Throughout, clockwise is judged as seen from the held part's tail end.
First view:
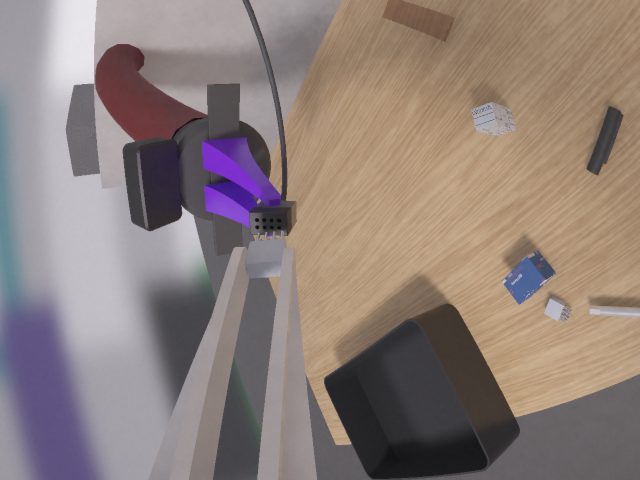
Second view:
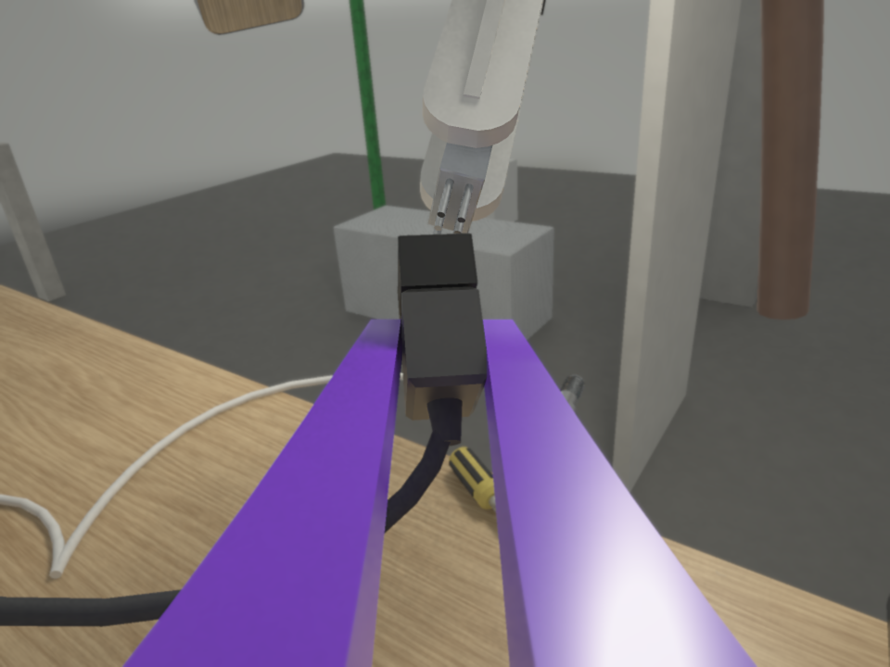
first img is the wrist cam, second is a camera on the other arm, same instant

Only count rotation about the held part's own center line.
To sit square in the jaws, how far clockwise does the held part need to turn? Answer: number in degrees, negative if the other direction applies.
6

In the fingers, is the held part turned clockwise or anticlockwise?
Anticlockwise

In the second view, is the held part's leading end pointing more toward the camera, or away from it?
Toward
